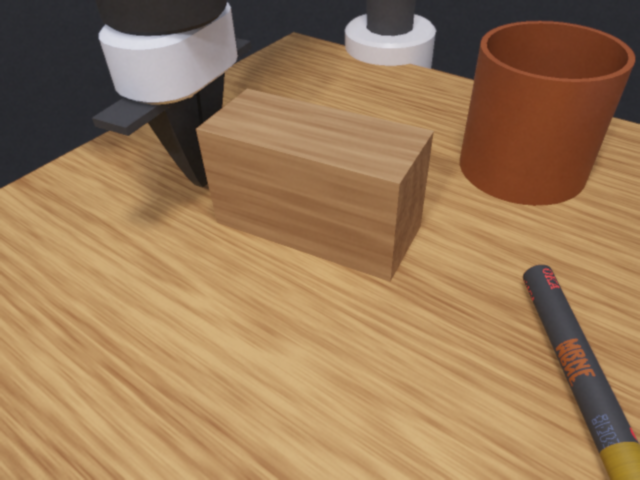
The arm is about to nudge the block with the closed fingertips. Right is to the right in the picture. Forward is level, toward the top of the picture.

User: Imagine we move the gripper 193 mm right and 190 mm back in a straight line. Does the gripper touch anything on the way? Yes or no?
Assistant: Yes
